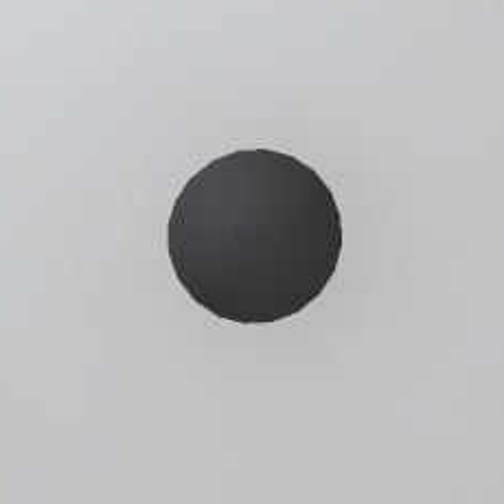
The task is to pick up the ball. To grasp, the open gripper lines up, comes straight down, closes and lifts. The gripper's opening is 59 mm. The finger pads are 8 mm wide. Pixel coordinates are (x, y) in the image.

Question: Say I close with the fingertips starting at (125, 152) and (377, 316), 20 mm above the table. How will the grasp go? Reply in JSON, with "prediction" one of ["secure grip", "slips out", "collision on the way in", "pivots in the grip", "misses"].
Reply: {"prediction": "secure grip"}
